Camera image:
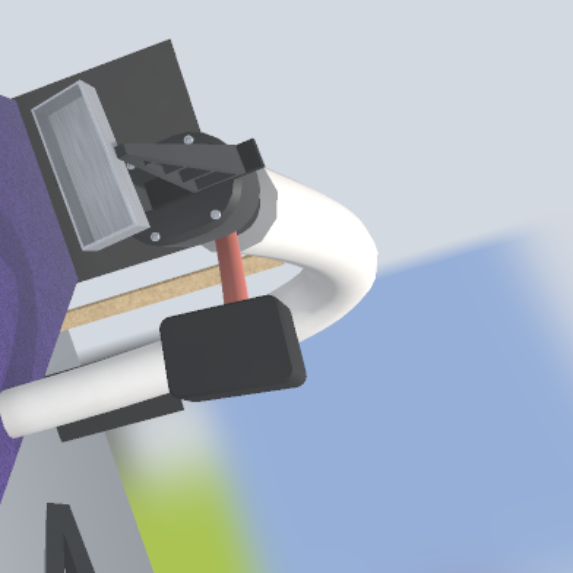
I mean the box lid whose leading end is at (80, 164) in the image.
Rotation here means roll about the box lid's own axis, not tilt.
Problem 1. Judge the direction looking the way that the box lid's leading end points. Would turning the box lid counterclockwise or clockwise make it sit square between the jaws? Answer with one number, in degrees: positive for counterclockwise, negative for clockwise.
+3.4
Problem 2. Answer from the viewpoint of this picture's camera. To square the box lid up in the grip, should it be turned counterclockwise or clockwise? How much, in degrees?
Clockwise, 3.4 degrees
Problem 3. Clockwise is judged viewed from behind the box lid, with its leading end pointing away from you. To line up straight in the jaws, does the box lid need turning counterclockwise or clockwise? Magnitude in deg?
Counterclockwise, 3.4 degrees
